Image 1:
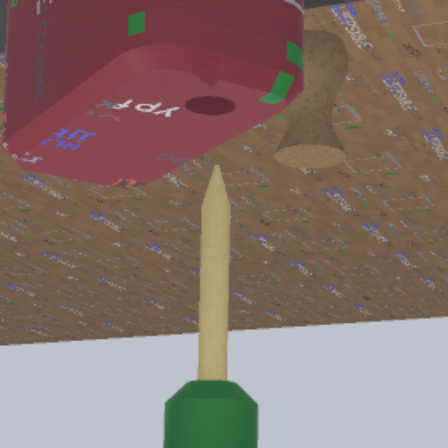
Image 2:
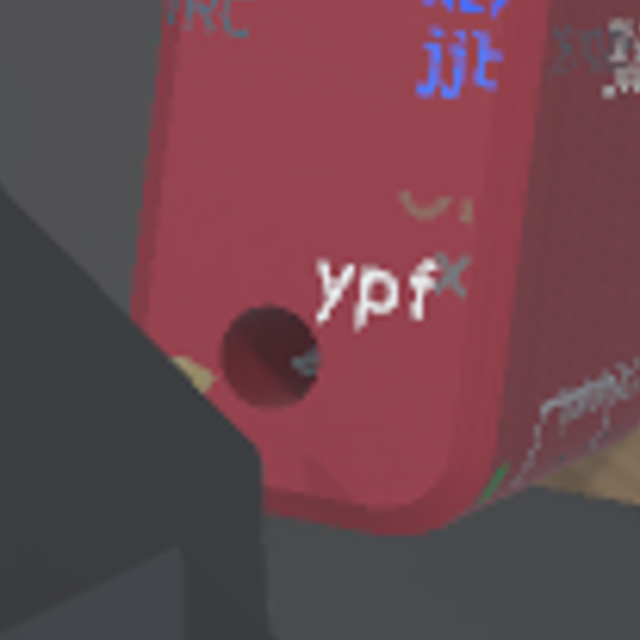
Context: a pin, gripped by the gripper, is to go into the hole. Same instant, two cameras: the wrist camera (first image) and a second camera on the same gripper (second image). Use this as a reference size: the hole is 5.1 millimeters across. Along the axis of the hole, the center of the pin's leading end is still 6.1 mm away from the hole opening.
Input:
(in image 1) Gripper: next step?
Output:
It's lined up and straight, so guide it straight in.
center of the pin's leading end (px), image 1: (217, 165)
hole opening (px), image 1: (210, 105)
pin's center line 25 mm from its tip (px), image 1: (211, 420)
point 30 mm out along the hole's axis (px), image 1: (206, 408)
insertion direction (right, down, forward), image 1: [0.00, -0.99, 0.16]
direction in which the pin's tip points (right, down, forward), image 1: [0.01, -0.99, 0.16]
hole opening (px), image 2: (269, 357)
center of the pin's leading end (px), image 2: (210, 377)
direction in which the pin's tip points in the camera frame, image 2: [0.39, 0.00, 0.92]
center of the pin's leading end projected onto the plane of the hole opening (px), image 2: (257, 363)
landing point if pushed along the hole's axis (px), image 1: (217, 105)
